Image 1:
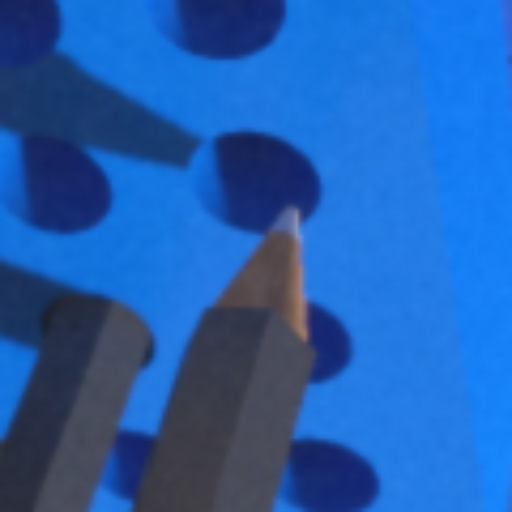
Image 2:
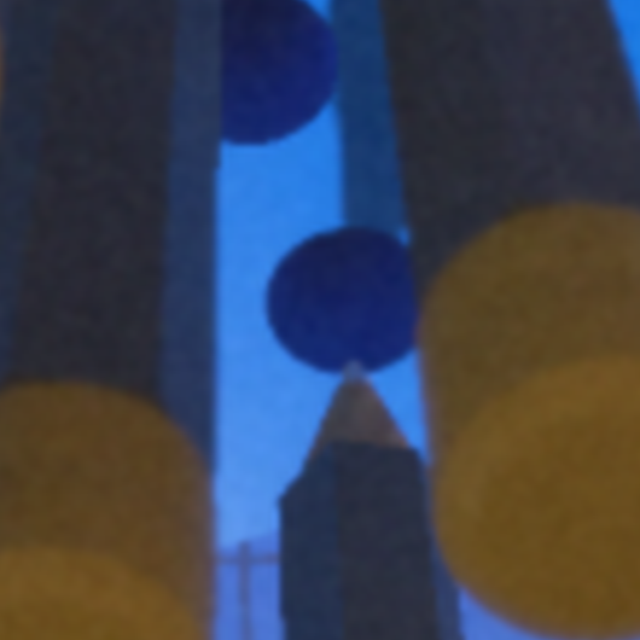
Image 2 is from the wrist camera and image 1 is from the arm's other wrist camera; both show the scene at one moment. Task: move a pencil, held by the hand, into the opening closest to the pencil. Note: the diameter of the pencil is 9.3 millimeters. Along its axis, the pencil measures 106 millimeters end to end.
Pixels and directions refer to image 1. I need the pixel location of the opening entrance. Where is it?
(254, 183)

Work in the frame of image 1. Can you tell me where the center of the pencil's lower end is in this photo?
(291, 212)

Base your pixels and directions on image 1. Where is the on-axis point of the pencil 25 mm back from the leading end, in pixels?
(214, 463)

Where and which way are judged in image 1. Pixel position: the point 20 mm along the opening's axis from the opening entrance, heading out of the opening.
(191, 374)

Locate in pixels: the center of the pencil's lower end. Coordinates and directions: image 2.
(353, 367)

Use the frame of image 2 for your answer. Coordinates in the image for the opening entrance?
(350, 302)

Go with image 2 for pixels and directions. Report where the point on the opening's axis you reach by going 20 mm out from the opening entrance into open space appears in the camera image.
(365, 492)

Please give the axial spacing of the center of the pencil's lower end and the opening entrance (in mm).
2.0 mm

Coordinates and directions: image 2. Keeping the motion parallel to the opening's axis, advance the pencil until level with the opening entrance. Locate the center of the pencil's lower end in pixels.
(351, 350)

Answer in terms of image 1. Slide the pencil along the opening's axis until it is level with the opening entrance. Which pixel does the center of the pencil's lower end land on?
(297, 194)

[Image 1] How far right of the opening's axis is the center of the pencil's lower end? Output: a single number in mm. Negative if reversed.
3.2

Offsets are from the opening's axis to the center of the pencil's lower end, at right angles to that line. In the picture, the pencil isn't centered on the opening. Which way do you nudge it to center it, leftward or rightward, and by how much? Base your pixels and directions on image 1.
Leftward, 3.2 mm

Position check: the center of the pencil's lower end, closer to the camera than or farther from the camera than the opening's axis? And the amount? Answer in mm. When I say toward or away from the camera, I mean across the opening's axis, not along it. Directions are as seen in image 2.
Farther, 3.2 mm
